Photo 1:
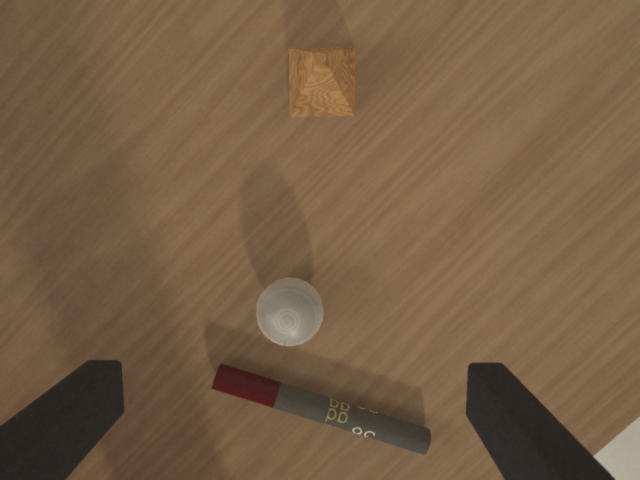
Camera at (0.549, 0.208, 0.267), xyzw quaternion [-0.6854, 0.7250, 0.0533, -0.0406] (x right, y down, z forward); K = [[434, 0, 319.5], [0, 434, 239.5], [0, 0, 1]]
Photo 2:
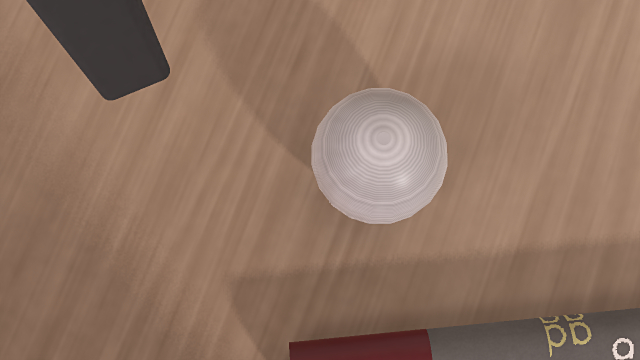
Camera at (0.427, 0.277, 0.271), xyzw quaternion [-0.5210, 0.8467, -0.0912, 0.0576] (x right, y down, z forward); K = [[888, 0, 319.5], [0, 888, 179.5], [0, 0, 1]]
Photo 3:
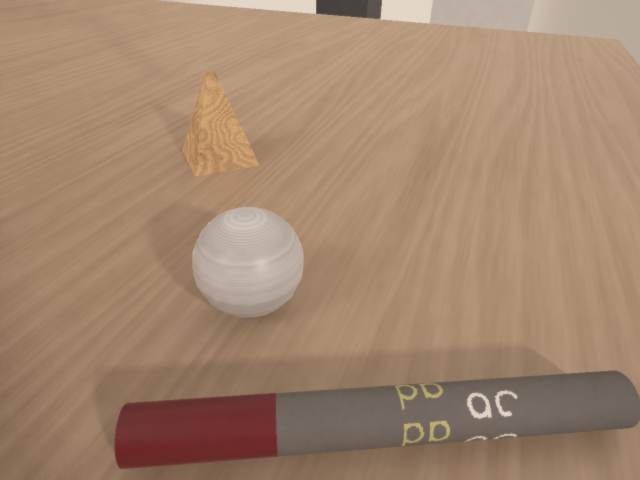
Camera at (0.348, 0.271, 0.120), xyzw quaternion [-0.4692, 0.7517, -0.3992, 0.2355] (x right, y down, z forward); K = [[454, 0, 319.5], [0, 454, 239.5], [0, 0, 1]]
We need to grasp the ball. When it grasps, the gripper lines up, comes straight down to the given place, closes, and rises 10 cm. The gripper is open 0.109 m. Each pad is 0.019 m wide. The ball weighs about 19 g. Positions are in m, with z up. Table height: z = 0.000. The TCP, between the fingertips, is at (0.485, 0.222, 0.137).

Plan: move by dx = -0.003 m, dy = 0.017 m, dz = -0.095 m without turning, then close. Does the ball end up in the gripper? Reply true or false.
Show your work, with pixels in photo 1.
Open fingertips: (174, 312) and (377, 313)
Their height above the table: 0.042 m
Way in: clear.
Between the pads: nothing. They close 0.003 m short of it.
Answer: false
